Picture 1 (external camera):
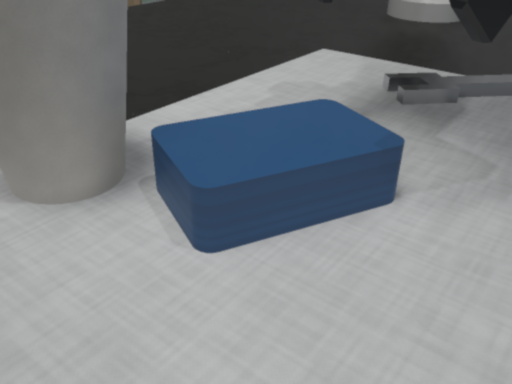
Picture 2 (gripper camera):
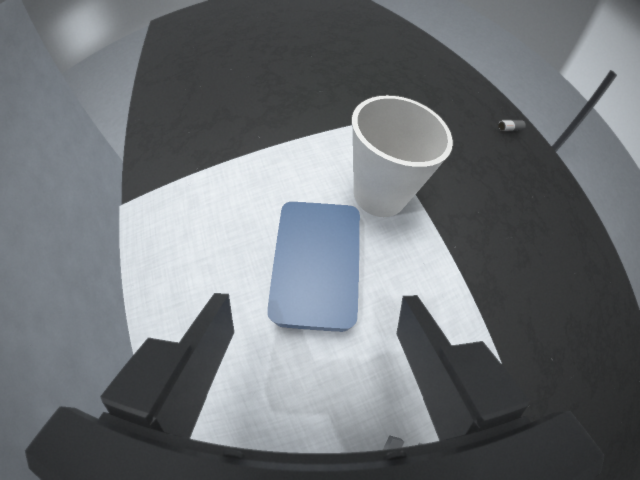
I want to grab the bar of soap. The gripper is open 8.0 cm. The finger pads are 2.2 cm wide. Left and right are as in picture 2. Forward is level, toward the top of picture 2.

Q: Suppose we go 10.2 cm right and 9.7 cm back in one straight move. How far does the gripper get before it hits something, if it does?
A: All the way
